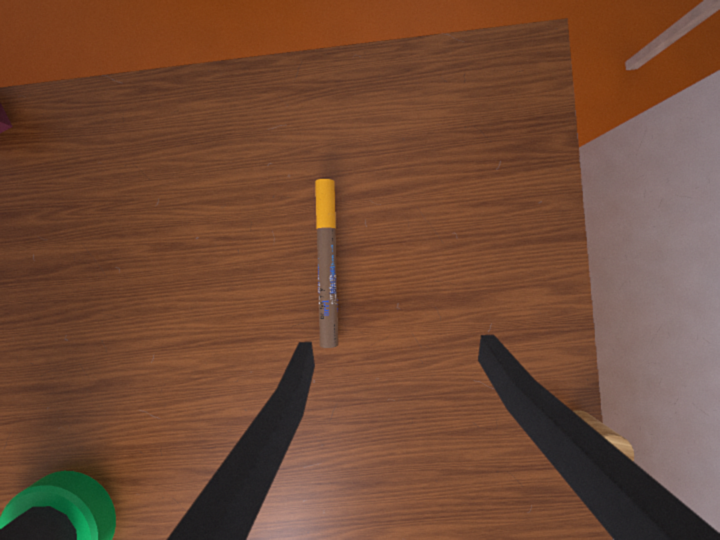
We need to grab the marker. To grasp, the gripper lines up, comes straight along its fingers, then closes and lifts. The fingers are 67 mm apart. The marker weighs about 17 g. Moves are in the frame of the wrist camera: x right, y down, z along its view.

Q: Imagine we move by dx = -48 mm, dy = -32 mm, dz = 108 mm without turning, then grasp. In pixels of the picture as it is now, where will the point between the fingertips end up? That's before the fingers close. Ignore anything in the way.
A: (318, 271)

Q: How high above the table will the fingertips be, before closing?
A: 25 mm

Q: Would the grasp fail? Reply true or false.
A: true
